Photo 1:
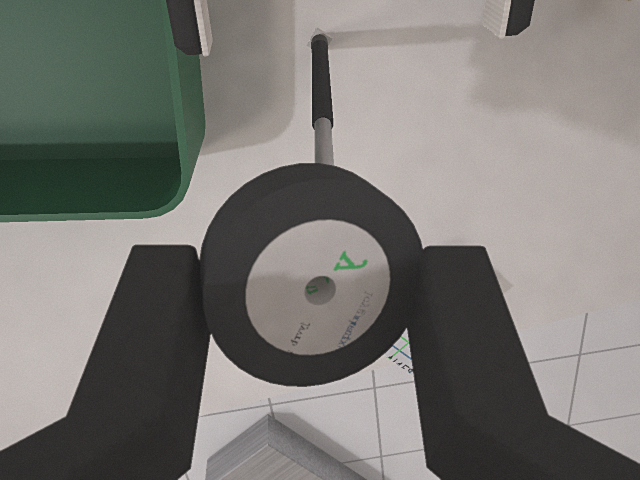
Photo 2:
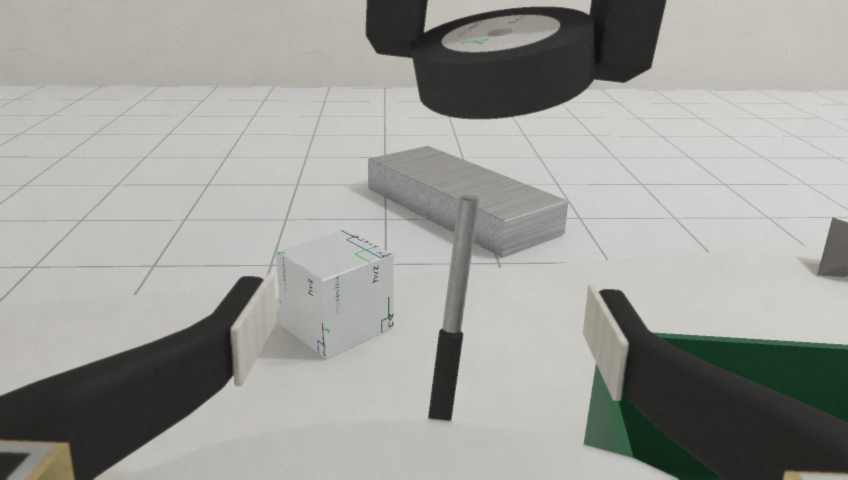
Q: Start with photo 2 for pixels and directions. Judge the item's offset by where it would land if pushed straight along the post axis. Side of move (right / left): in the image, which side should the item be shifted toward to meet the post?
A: Left
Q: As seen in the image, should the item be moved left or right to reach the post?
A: Left
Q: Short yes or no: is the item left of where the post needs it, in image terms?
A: No
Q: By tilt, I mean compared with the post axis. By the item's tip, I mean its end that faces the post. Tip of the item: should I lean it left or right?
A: Left.
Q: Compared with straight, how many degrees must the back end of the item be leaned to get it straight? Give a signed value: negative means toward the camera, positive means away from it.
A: +16°
